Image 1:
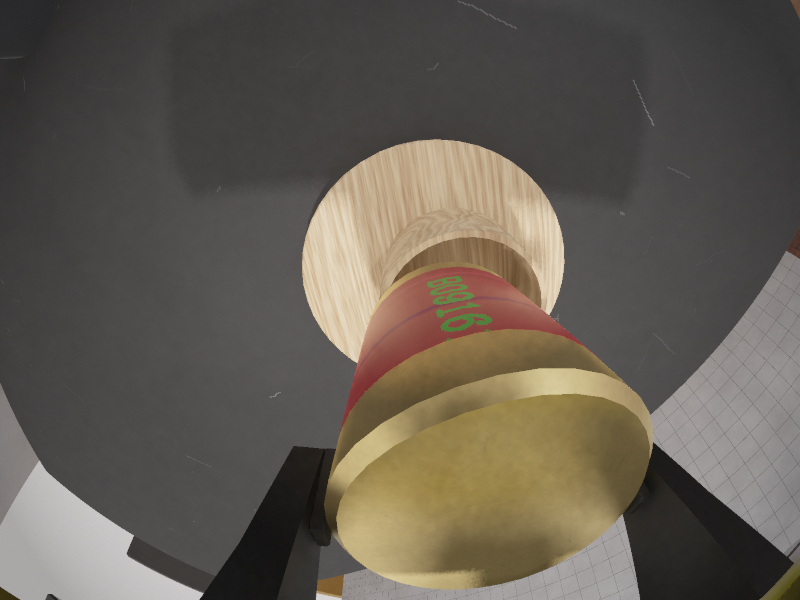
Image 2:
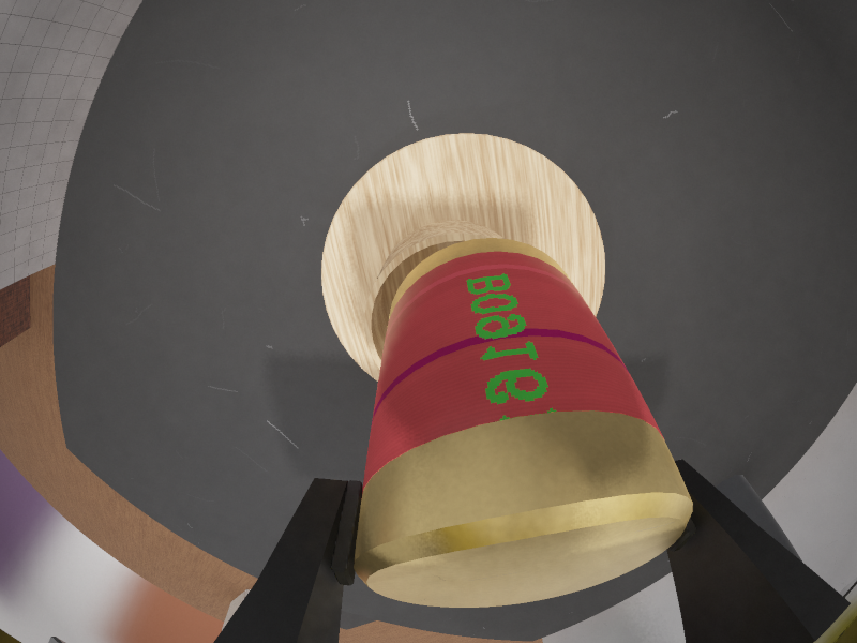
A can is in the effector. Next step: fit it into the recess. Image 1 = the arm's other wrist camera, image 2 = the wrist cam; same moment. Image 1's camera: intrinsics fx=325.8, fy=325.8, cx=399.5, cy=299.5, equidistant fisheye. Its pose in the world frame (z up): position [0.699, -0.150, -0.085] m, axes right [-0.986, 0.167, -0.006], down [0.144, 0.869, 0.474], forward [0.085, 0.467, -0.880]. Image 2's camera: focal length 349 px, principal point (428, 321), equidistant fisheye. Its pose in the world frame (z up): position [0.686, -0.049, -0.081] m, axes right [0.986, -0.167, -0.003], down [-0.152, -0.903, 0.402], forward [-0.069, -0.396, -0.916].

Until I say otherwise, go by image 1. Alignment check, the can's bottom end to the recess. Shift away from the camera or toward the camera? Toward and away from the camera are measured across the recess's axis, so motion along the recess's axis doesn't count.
Toward
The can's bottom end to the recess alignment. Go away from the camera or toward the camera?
Toward
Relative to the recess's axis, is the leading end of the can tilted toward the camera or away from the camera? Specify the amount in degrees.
Away, 11 degrees
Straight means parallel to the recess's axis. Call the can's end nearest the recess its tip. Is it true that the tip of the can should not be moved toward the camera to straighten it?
No
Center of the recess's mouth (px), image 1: (465, 315)
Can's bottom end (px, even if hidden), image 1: (449, 342)
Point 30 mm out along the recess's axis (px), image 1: (484, 376)
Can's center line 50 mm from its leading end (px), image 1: (484, 455)
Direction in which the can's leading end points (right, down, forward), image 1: [0.00, -0.29, 0.96]
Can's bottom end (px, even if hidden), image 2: (484, 324)
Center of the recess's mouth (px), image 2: (459, 329)
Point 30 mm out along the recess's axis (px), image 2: (470, 386)
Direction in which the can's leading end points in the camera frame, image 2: [0.00, -0.57, 0.82]
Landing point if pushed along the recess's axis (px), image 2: (480, 313)
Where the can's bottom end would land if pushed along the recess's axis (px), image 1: (446, 328)
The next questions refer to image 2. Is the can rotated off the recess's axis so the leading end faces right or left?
Right
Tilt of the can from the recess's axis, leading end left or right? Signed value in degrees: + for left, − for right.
-3
